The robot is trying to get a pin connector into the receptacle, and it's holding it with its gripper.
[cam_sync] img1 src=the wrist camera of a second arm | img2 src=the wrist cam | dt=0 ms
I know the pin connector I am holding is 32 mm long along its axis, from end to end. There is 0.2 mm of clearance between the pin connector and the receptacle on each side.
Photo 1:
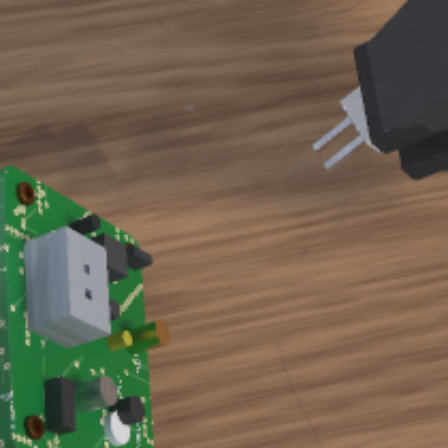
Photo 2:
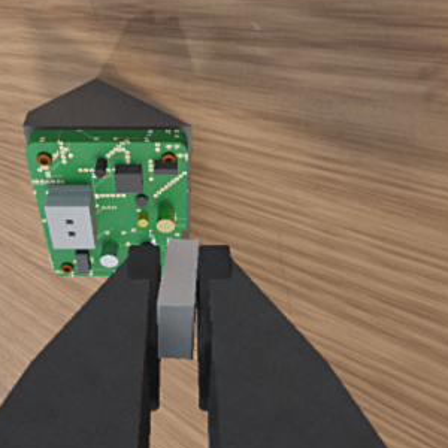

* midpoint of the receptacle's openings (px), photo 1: (88, 280)
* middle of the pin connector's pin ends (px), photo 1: (321, 158)
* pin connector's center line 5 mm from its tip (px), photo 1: (343, 141)
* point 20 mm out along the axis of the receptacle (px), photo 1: (185, 245)
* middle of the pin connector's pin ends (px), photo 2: (185, 243)
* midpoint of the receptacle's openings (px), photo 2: (70, 228)
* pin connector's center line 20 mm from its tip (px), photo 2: (179, 292)
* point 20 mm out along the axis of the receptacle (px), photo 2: (59, 281)
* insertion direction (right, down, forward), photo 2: [0.00, -0.66, 0.75]
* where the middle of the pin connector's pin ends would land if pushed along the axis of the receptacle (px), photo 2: (184, 157)
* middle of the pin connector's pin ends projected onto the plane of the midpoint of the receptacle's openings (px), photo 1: (176, 214)
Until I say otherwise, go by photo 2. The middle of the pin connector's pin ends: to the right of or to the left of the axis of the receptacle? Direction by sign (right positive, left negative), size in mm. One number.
29.4
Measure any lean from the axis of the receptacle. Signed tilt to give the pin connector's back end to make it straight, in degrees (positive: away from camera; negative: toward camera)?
+19°
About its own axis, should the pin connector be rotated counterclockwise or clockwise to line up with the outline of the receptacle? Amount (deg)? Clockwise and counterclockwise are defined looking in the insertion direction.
0°
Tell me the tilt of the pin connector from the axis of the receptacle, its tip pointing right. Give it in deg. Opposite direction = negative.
6
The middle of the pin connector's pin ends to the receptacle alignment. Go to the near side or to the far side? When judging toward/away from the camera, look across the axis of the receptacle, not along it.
far side
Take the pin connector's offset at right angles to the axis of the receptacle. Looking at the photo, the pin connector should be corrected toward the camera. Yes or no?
No
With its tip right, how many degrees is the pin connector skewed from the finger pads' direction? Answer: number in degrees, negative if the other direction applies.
4
